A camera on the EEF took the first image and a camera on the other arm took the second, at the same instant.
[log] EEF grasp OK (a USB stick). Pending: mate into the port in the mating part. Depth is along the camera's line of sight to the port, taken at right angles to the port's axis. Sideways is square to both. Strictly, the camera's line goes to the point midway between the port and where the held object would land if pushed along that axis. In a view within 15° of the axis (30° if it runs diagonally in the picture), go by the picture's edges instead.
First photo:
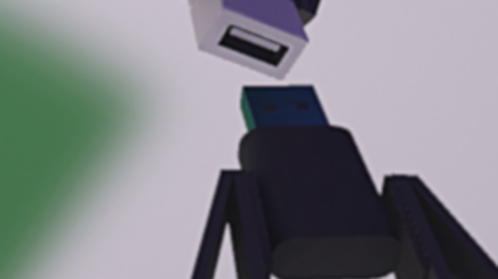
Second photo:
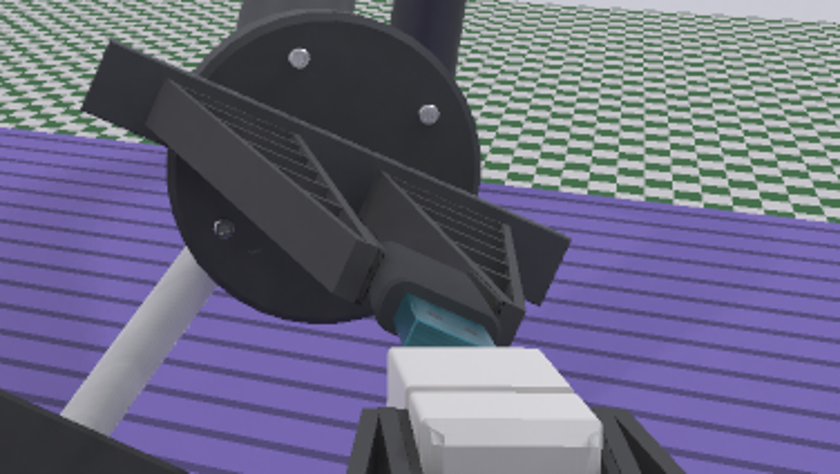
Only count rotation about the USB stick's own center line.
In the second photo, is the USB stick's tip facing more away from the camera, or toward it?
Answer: Toward

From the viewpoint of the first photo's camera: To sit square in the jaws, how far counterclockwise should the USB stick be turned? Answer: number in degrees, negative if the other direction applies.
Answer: 0

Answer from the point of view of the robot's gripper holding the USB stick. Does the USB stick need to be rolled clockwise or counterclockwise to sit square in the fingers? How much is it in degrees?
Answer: 0°
